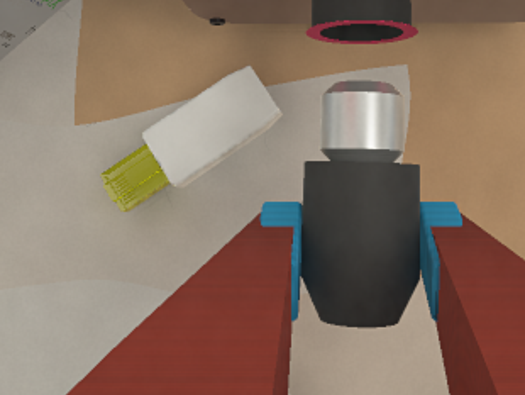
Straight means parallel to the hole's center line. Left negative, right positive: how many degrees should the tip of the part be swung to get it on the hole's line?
-1.7°
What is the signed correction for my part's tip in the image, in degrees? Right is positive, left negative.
-1.7°
